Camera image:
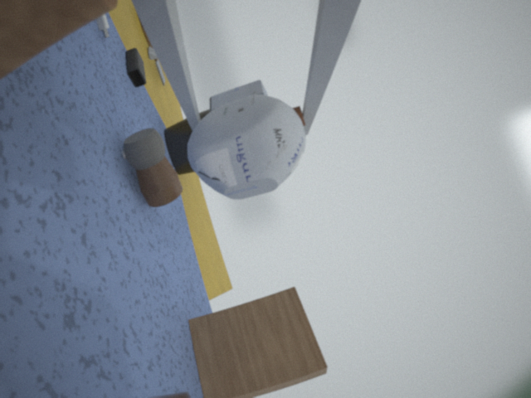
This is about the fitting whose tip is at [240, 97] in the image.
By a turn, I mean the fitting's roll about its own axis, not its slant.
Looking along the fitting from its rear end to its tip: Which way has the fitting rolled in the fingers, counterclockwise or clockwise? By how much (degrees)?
counterclockwise, 19.0°

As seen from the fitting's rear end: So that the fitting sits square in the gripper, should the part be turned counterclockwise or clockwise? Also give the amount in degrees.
clockwise, 19.0°

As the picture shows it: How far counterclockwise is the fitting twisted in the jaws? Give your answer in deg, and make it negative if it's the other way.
19.0
